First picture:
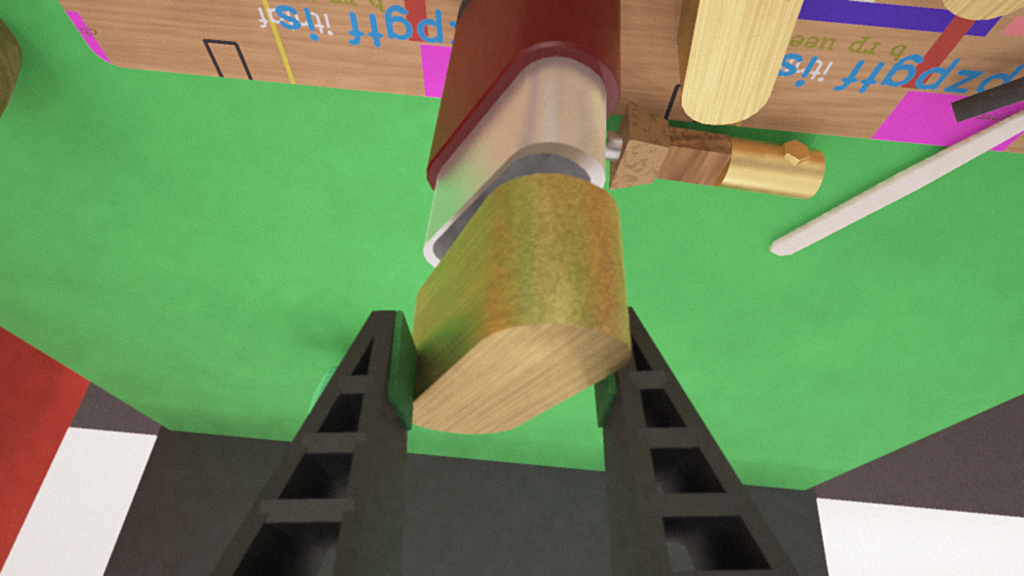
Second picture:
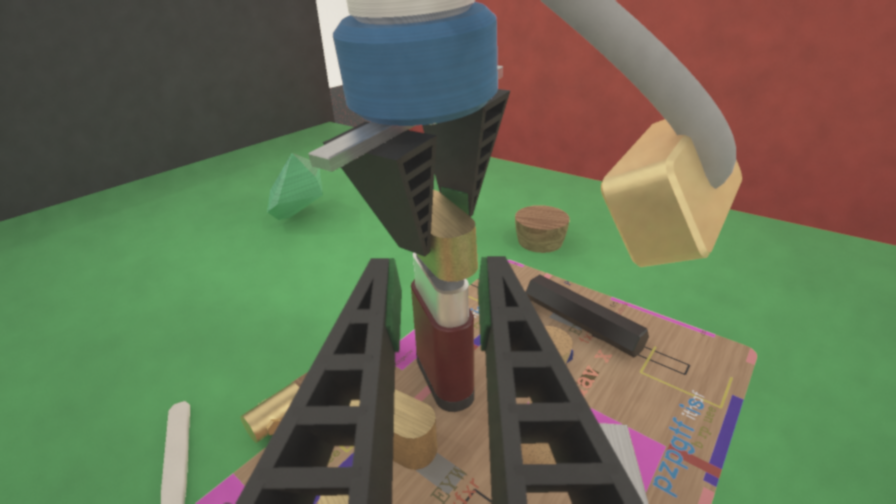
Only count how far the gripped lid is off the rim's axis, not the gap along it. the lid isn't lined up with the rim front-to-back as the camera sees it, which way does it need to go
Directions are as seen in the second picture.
back, away from the camera

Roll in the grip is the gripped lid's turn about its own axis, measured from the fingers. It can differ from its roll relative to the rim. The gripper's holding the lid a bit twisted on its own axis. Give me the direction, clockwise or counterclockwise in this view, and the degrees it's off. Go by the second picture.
Clockwise, 26.6°

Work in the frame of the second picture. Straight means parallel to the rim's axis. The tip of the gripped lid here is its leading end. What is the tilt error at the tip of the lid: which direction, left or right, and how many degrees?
Right, 3.1°

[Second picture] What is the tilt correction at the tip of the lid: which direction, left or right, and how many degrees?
Left, 3.1°

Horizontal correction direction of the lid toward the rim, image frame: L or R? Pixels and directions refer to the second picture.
L

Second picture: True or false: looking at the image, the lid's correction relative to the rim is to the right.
False

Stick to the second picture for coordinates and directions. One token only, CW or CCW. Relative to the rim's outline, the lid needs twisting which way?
CW

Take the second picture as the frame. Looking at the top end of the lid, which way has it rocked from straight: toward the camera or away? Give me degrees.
Toward the camera, 2.6°
